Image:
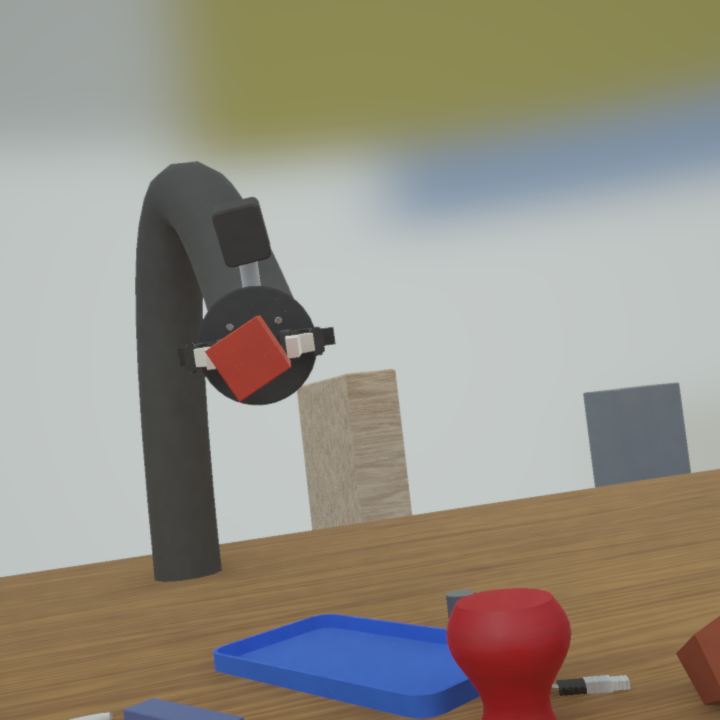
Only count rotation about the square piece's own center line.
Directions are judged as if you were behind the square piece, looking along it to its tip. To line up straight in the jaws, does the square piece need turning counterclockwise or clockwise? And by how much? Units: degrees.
Counterclockwise, 26°
